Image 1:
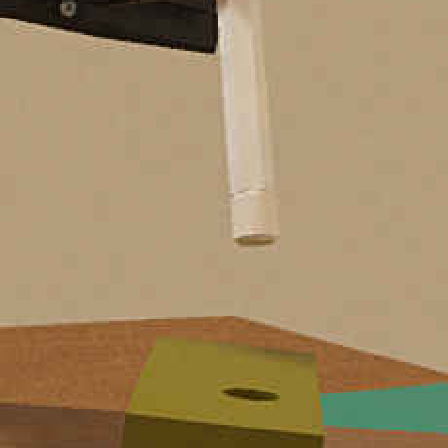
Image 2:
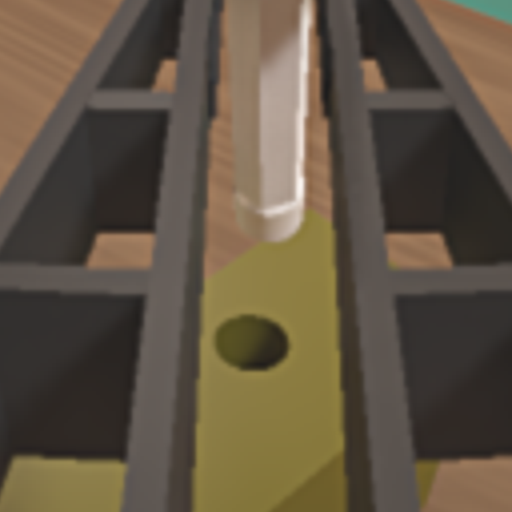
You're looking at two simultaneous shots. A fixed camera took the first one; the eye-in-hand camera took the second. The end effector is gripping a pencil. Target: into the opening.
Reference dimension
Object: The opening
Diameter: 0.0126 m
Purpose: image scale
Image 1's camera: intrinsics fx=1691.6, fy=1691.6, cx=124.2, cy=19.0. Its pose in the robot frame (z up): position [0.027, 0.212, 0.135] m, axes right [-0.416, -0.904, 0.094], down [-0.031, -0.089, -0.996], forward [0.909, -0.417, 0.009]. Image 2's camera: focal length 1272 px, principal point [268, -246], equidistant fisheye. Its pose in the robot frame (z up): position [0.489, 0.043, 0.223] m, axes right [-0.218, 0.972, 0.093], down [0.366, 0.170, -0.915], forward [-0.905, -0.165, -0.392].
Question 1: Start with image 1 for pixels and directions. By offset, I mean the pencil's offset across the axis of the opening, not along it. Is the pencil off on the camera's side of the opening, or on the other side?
the other side

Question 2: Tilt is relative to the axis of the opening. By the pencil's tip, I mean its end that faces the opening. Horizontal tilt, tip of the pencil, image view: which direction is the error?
Right

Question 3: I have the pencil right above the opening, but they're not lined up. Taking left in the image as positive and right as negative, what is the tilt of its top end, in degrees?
9°

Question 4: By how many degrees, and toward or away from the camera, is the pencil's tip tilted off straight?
18 degrees, toward the camera.

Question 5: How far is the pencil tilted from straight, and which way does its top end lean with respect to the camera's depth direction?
18 degrees, top end away from the camera
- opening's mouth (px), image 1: [250, 394]
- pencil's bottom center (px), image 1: [256, 243]
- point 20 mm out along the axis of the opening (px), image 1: [259, 303]
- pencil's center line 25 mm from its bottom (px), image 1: [248, 133]
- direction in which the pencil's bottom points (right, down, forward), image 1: [0.05, 0.94, -0.33]
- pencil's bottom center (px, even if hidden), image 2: [268, 215]
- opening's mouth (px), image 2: [251, 342]
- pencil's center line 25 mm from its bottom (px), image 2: [269, 130]
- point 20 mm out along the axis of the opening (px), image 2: [262, 260]
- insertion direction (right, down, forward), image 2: [-0.09, 0.92, 0.39]
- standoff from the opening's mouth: 32.9 mm
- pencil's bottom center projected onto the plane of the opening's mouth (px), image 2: [249, 356]
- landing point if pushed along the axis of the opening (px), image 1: [242, 391]

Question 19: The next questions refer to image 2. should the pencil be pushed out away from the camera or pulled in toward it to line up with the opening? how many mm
pushed out away from the camera, 3.1 mm

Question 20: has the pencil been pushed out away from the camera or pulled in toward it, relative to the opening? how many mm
pulled in toward the camera, 3.1 mm
